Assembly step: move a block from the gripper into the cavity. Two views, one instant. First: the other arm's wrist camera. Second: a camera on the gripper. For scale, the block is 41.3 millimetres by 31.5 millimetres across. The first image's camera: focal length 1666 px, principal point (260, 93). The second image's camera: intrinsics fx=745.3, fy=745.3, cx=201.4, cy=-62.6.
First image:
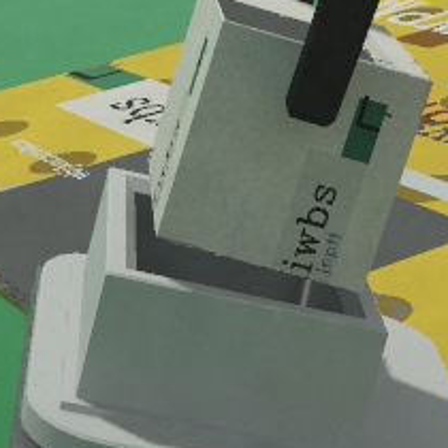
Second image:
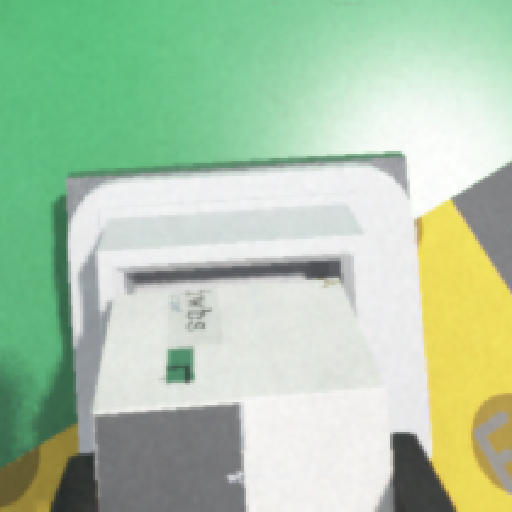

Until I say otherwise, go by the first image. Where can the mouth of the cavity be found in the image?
(237, 241)
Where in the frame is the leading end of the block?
(247, 223)
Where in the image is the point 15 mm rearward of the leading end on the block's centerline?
(276, 134)
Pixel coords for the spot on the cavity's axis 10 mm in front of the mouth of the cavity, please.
(253, 182)
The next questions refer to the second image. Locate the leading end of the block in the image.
(232, 370)
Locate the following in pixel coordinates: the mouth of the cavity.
(238, 356)
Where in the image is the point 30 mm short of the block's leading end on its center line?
(245, 494)
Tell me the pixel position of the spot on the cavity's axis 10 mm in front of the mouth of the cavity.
(241, 386)
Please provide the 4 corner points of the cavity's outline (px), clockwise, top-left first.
(122, 277), (342, 263), (355, 436), (133, 450)
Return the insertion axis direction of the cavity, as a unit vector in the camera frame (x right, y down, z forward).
[0.00, 0.04, 1.00]
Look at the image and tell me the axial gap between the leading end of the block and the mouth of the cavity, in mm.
3.7 mm
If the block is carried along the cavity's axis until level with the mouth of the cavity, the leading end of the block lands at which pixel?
(231, 360)
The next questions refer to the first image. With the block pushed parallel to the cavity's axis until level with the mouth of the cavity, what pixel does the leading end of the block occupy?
(241, 245)
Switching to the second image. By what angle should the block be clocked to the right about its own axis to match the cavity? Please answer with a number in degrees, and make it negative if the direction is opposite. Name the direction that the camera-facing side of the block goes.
0.4
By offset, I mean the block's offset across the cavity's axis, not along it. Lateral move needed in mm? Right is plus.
1.3 mm
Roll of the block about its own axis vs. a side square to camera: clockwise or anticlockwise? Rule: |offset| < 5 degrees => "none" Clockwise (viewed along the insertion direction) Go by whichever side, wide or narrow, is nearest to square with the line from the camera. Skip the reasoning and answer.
none
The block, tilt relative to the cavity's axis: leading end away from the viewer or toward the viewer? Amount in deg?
toward, 3.1 degrees
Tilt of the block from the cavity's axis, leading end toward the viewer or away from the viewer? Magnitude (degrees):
toward, 3.1 degrees
